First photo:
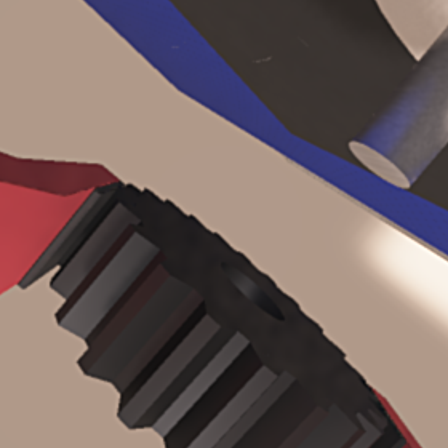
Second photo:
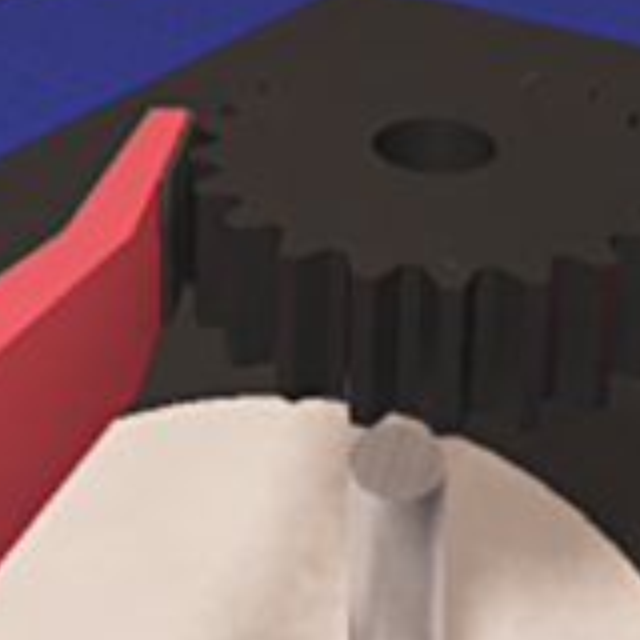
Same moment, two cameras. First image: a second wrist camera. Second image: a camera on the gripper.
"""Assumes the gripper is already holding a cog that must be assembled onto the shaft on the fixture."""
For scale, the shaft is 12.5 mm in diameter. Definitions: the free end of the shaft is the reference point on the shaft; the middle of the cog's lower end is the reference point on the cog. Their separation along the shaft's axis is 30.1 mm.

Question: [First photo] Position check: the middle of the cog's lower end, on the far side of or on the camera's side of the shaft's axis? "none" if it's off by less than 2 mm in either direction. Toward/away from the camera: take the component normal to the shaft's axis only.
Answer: camera's side
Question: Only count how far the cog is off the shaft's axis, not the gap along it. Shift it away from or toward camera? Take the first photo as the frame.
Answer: Away
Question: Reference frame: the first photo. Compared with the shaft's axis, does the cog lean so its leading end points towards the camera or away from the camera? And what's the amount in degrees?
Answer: towards, 1.8°
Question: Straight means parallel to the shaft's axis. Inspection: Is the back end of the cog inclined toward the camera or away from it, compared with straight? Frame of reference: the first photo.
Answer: The back end is inclined 1.8° away from the camera.
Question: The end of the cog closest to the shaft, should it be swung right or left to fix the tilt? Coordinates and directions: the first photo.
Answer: It should be swung left.
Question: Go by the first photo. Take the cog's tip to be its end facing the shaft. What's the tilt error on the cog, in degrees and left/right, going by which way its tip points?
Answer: 1.6° right
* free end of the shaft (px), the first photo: (378, 165)
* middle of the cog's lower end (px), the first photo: (252, 290)
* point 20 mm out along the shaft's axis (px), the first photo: (303, 254)
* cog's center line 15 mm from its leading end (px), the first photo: (195, 354)
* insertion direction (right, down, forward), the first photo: [0.63, -0.77, -0.08]
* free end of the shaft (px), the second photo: (396, 460)
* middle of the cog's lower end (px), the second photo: (429, 267)
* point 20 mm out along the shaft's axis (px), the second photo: (398, 324)
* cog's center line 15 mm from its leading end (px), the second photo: (434, 148)
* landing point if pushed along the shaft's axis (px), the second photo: (425, 480)
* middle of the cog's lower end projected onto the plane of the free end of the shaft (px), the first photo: (370, 151)
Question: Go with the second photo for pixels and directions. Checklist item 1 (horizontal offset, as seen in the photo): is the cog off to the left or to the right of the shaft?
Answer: Right
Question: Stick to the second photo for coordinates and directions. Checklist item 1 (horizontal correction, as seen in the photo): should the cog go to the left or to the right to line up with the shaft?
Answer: Left
